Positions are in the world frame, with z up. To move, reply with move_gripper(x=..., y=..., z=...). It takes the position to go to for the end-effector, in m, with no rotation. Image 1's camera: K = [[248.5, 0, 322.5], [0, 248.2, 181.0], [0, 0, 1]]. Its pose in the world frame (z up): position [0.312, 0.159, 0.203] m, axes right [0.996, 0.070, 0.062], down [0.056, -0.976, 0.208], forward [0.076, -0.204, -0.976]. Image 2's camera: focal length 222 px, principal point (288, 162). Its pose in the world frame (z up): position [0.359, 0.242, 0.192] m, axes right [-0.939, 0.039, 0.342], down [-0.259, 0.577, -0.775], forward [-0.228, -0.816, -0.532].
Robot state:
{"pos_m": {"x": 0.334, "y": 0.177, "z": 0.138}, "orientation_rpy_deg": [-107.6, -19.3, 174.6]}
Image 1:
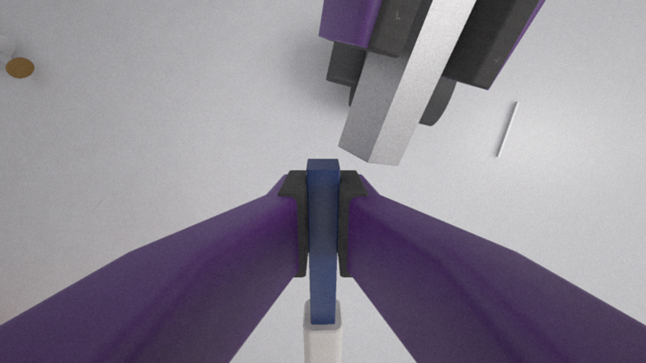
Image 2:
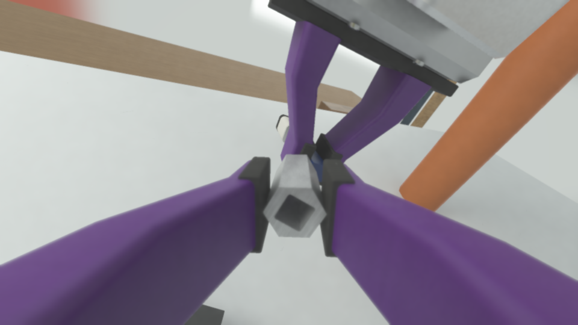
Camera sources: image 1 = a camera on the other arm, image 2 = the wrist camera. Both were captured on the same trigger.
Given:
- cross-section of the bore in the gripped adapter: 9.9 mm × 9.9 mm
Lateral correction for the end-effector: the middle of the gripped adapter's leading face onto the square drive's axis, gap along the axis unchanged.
move_gripper(x=0.321, y=0.176, z=0.138)
